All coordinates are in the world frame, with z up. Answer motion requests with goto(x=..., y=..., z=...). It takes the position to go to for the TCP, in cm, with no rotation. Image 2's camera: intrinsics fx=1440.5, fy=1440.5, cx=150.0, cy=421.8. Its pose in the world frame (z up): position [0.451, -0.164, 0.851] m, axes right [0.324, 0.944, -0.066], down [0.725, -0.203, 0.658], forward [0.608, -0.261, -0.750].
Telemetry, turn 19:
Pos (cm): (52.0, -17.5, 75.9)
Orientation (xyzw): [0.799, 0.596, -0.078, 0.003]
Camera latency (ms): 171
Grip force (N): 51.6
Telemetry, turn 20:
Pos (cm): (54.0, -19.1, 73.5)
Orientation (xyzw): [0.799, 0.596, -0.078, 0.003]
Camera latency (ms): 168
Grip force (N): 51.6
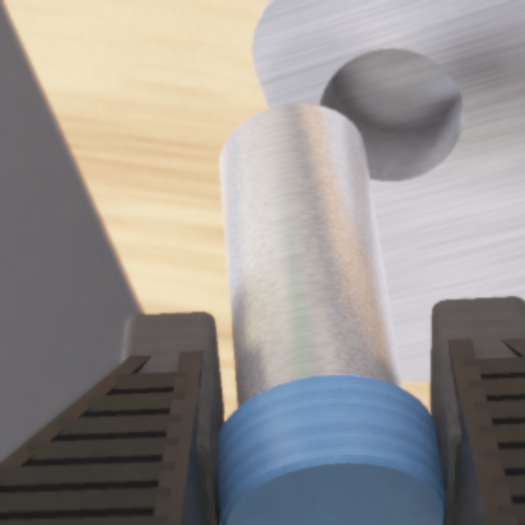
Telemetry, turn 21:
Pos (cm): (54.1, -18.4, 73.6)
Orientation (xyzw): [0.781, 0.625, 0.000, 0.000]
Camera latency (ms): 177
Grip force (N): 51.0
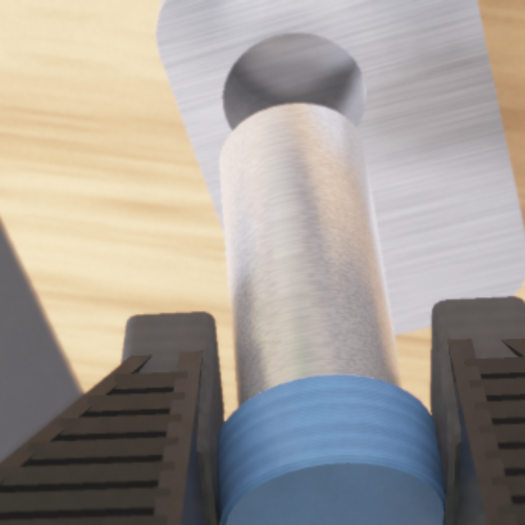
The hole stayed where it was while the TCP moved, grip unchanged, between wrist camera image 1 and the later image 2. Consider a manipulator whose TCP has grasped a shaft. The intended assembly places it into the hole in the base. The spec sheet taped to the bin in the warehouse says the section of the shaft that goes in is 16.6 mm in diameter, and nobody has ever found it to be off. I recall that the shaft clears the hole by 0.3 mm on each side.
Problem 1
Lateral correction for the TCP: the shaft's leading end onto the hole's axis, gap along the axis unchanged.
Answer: goto(x=54.0, y=-18.3, z=73.6)

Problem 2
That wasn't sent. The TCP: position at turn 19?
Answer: (52.0, -17.5, 75.9)
